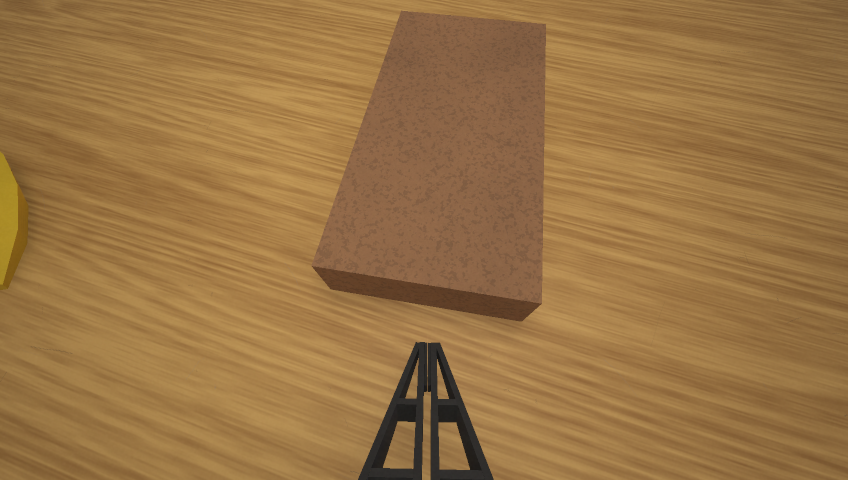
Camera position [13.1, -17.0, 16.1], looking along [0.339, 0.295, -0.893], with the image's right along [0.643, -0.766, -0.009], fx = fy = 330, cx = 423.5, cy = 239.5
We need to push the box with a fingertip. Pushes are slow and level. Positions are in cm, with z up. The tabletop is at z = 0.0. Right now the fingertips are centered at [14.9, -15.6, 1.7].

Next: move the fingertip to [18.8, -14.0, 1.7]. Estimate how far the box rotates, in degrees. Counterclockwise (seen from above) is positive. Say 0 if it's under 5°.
0

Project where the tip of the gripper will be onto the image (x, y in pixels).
[454, 259]

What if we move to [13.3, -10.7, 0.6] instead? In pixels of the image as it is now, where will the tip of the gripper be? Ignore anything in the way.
[328, 307]
